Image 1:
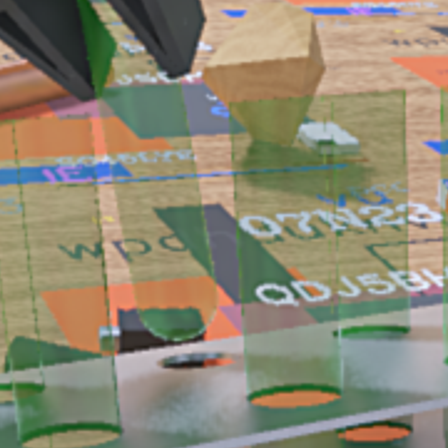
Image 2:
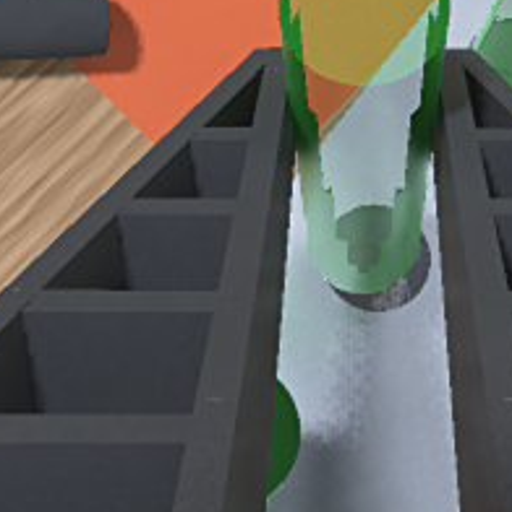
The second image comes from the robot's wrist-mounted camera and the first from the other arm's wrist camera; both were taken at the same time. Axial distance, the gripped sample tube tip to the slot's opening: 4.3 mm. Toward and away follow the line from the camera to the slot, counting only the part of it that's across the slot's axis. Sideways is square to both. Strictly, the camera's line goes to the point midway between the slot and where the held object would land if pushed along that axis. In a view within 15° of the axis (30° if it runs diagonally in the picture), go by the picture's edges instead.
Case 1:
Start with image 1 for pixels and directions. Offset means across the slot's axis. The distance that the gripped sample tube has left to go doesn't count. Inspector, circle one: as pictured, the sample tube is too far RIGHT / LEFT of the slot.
Left
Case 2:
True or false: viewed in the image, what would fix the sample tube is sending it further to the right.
True
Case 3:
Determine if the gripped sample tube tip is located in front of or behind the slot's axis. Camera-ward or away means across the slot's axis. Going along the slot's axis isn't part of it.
behind
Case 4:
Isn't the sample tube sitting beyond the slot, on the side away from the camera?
Yes
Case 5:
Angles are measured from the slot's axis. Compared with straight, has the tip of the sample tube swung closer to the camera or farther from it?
closer
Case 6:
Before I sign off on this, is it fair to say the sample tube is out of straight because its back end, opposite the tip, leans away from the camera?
Yes
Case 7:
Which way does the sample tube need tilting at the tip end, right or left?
Left
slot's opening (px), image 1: (197, 360)
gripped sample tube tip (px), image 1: (184, 339)
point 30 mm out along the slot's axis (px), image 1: (185, 209)
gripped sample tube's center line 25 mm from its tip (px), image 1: (161, 215)
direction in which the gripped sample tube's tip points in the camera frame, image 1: [0.18, 0.95, 0.25]
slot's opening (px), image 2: (376, 257)
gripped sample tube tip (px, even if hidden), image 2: (363, 251)
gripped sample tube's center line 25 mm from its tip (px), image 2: (363, 203)
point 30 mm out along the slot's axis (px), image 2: (406, 202)
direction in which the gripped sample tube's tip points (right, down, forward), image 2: [-0.01, 0.40, 0.92]
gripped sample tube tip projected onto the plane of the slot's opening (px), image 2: (359, 258)
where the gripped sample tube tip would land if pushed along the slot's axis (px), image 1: (185, 360)
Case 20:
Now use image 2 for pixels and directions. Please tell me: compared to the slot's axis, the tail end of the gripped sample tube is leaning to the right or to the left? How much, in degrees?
left, 7°
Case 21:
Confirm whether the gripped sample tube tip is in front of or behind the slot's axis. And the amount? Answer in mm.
in front, 1.4 mm
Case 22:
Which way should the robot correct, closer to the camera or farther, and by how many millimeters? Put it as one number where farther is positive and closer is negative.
+1.4 mm
